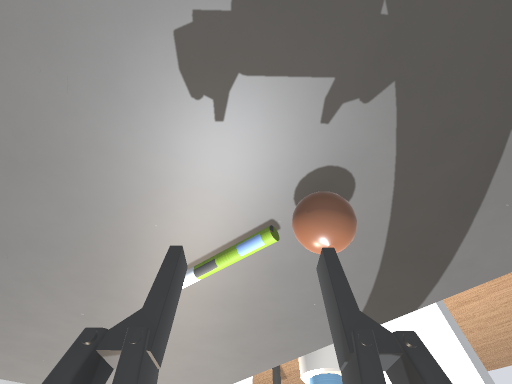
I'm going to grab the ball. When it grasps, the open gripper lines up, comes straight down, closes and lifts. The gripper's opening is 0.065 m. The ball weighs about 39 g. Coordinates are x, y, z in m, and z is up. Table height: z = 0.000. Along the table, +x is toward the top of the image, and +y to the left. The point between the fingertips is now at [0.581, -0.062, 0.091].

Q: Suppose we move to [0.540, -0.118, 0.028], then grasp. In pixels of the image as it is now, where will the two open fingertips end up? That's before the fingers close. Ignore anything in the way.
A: [284, 224] and [366, 225]

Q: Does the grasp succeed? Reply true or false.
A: true

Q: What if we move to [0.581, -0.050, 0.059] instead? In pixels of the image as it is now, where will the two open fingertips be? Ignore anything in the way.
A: [177, 212] and [287, 214]

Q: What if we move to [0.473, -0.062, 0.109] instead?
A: [206, 377] and [300, 378]

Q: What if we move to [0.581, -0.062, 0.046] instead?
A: [201, 198] and [304, 200]

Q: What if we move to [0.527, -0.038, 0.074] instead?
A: [169, 287] and [266, 288]
